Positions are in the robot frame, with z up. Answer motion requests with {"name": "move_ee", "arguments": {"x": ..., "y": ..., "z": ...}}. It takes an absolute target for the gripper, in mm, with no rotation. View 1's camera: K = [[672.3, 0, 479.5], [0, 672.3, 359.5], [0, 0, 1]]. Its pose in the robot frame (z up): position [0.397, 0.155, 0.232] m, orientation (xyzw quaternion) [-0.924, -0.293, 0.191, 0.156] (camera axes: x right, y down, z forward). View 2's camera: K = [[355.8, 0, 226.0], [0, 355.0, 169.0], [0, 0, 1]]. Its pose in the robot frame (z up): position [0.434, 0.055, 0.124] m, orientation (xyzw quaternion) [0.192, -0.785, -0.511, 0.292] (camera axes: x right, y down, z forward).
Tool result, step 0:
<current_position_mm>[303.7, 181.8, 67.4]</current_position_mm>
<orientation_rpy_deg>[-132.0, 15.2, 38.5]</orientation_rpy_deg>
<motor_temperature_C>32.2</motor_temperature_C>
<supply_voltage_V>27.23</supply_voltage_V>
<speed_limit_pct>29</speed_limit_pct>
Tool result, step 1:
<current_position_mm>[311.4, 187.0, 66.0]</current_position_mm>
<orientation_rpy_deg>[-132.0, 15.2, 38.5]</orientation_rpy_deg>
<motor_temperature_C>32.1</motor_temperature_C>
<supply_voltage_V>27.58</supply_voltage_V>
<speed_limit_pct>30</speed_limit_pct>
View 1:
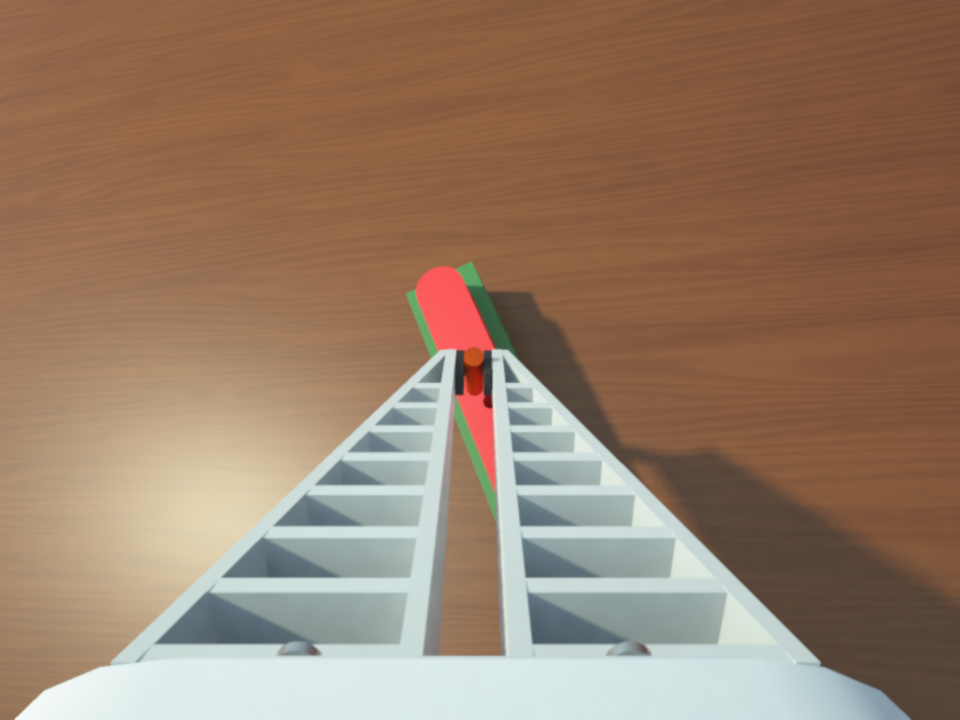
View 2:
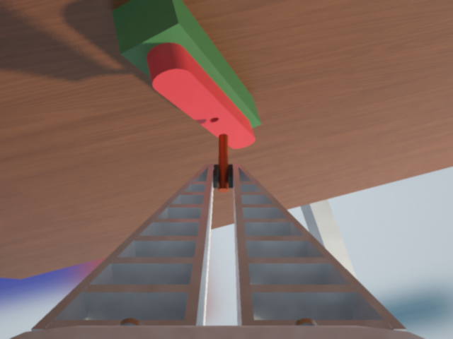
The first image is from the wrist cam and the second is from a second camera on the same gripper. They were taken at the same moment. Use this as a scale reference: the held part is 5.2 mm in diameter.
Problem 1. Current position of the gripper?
[311.4, 187.0, 66.0]
